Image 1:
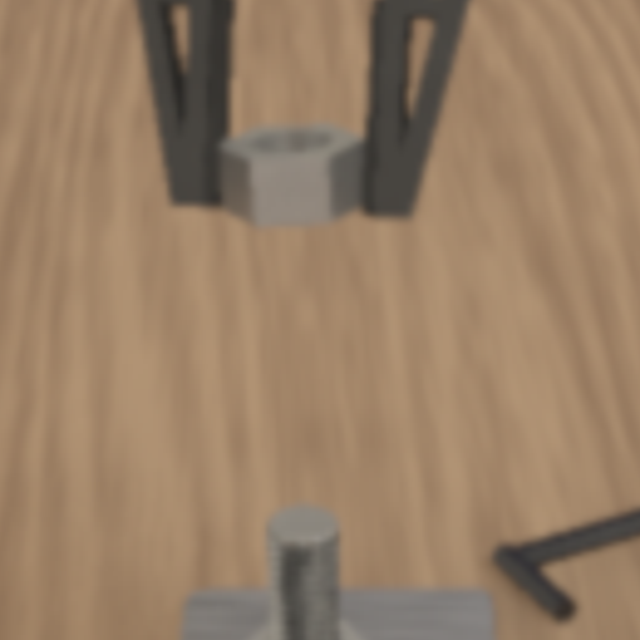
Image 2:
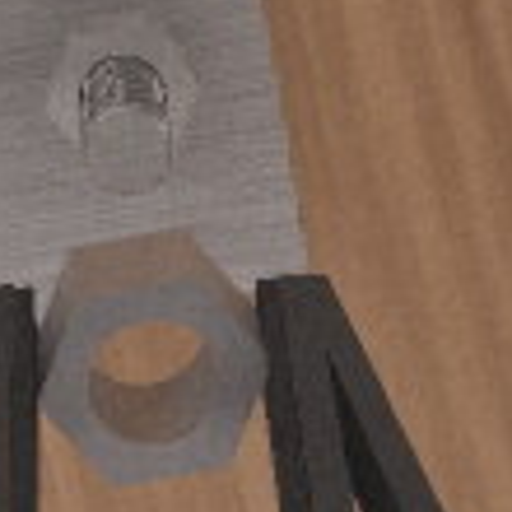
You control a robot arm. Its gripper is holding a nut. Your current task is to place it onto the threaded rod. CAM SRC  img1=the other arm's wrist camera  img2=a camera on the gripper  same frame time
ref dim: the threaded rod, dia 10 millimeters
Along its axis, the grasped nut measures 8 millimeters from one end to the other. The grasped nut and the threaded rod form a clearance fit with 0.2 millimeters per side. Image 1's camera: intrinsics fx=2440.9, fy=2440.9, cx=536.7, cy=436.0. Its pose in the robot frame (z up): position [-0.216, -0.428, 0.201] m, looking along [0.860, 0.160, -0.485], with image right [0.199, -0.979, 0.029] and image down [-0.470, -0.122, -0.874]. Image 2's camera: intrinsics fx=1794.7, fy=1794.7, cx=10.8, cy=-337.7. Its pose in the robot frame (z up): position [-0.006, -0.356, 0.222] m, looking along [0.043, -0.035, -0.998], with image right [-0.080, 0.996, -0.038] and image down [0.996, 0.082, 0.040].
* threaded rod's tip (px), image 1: (302, 522)
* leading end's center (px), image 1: (296, 208)
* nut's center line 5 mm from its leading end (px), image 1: (293, 169)
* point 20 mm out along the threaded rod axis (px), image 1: (300, 390)
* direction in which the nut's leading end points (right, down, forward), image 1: [0.03, 0.93, 0.38]
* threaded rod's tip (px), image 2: (127, 152)
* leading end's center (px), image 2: (142, 326)
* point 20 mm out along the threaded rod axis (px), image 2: (133, 217)
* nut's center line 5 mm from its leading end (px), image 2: (149, 358)
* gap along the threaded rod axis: 45.8 mm
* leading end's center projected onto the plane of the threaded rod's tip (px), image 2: (127, 150)
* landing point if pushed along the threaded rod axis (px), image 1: (302, 522)
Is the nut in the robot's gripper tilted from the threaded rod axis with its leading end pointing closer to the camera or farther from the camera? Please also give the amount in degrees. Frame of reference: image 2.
closer, 7°
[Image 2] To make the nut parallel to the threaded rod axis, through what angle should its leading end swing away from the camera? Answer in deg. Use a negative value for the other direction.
7
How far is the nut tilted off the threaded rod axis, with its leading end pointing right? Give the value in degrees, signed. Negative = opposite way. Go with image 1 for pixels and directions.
3
